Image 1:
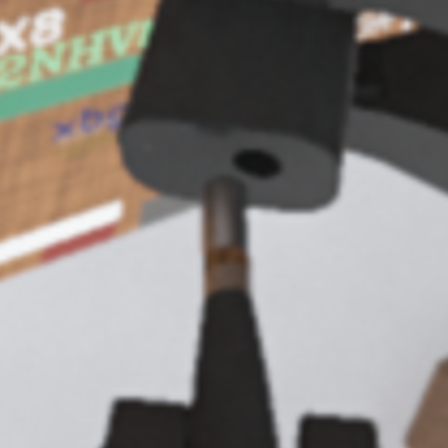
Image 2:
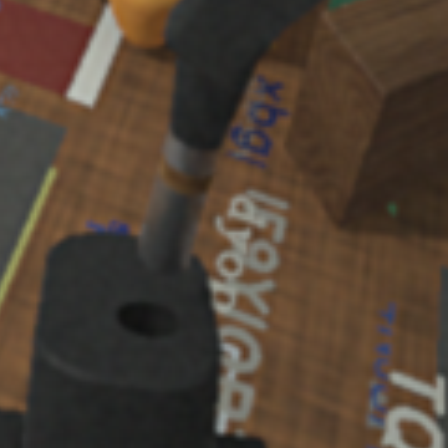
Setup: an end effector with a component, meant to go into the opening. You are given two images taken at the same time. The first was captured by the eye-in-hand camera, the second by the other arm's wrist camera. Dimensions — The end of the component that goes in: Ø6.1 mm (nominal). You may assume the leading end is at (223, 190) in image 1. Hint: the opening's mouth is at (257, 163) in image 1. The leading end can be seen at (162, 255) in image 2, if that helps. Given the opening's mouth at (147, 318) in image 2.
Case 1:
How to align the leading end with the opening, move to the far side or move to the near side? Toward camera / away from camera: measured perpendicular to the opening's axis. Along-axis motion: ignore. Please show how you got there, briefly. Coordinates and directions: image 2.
Image 2: leading end at (162, 255), opening at (147, 318)
Image 1: leading end at (223, 190), opening at (257, 163)
Let g be the gap along the axis, d the offset away from image 2's camera, and s the offset to the right in image 2
s ≈ 1.1 mm
In image 2 it looks 6.2 mm out along the axis: 0.89 g + 0.46 d = 6.2
In image 1 it looks -3.7 mm across the axis (right is positive): -1.0 d - 0.07 s = -3.7
Solving: g = 5.1 mm, d = 3.6 mm
So: Near side

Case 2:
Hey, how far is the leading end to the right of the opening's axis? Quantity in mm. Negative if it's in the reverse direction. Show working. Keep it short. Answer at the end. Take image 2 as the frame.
Leading end at (162, 255), opening at (147, 318)
Gap along the axis ≈ 5.1 mm
Pushed straight in, it lands at (158, 302)
Its miss has a component of 9.7 px right
Scale that way ≈ 9.04 px/mm
Offset = 9.7 / 9.04 = 1.1 mm
So: 1.1

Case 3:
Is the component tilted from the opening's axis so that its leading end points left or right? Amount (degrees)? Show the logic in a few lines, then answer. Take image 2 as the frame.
Leading end at (162, 255)
10 mm back along its center line: (184, 177)
If it were straight, that would be at (170, 164)
The difference has a component of 14.3 px right
At about 8.86 px/mm, that's 14.3 / 8.86 = 1.6 mm
Its rear end leans asin(1.6 / 10) = 9° that way, so its leading end points left
So: Left, 9°

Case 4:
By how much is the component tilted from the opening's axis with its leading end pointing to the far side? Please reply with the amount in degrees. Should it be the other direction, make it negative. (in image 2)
13

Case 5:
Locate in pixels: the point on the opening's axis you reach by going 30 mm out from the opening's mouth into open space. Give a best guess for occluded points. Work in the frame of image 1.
(211, 413)

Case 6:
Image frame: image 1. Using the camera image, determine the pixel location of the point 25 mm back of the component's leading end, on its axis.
(231, 387)

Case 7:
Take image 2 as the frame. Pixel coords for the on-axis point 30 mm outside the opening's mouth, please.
(172, 37)

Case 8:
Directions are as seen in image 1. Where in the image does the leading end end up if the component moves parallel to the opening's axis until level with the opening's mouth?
(231, 154)
